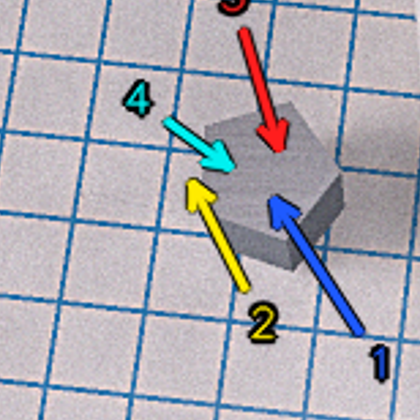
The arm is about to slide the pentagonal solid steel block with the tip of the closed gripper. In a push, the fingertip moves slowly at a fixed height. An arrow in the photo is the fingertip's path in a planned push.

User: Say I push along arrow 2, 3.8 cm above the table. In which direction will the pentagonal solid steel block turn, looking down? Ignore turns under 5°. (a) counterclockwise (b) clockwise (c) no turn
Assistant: b
